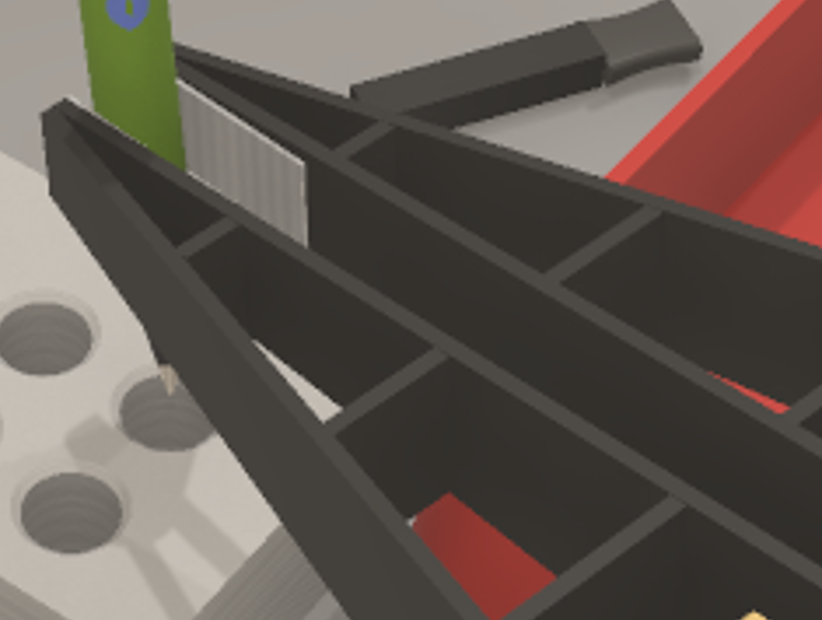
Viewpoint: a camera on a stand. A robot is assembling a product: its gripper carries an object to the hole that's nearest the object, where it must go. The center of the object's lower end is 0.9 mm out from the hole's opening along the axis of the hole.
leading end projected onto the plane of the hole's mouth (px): (171, 395)
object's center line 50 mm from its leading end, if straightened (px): (180, 90)
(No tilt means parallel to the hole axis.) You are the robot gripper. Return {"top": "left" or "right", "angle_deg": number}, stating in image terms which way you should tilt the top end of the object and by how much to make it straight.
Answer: {"top": "right", "angle_deg": 6}
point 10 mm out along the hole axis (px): (170, 351)
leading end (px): (171, 391)
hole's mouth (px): (169, 406)
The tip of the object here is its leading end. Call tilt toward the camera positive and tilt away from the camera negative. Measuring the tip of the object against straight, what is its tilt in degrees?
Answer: +6°
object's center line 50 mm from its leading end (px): (130, 59)
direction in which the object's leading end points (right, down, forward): [0.09, 0.71, 0.69]
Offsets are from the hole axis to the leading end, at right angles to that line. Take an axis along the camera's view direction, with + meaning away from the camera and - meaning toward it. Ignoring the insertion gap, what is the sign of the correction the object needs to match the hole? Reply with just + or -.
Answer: -
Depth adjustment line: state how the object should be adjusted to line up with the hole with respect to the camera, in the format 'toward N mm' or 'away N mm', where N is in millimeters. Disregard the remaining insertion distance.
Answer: toward 1.6 mm
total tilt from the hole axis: 9 degrees
